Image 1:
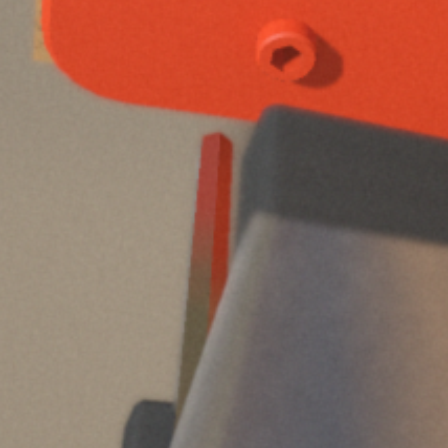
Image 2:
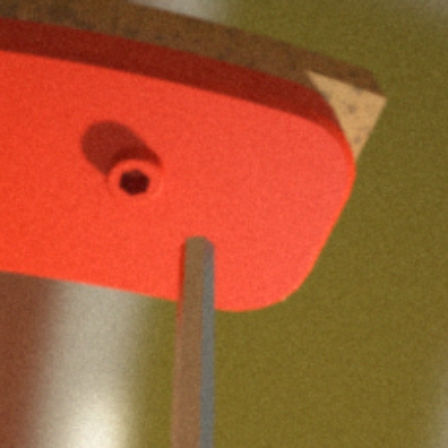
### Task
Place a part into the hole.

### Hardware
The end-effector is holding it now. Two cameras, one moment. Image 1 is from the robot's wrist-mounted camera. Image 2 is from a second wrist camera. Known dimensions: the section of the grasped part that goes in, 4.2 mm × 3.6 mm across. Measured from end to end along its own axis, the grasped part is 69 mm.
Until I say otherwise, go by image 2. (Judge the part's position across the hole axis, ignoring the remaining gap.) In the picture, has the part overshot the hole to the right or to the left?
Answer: It has overshot to the right.

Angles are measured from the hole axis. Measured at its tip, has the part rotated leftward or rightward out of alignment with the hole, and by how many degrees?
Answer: Rightward, 2°

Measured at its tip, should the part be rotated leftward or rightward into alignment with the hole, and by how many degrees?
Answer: Leftward, 2°

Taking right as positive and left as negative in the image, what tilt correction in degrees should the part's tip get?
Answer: -2°

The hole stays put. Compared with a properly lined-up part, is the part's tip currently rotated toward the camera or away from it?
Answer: The tip is rotated 10° toward the camera.

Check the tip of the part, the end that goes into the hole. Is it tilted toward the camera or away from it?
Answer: Toward the camera

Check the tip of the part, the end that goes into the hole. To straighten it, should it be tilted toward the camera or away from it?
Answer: Away from it
